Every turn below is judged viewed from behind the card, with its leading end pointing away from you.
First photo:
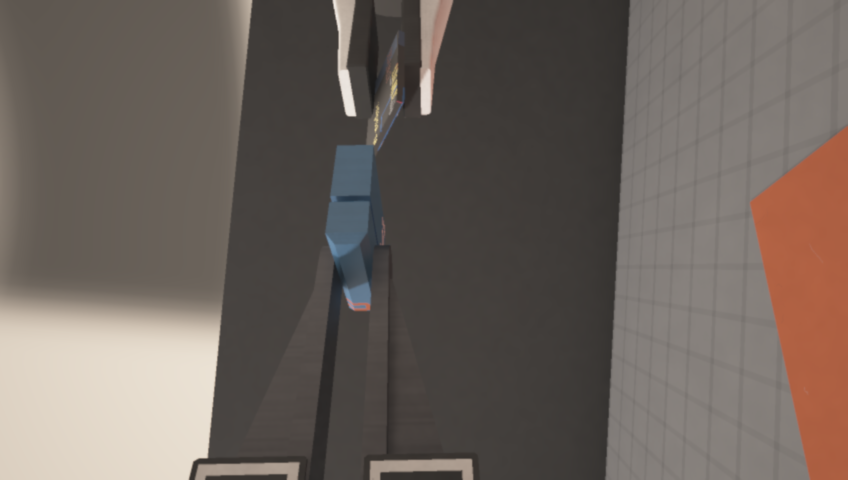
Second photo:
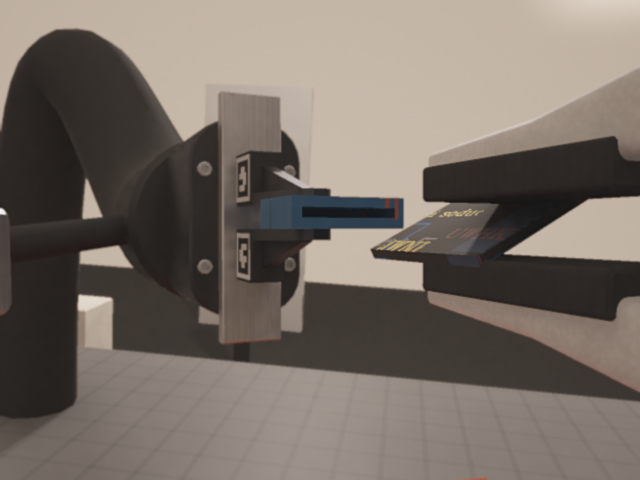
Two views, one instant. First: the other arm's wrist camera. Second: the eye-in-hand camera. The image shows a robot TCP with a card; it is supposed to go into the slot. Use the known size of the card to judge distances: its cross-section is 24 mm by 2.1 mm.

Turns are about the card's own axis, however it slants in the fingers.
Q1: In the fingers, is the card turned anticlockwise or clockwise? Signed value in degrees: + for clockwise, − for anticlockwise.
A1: -26.1
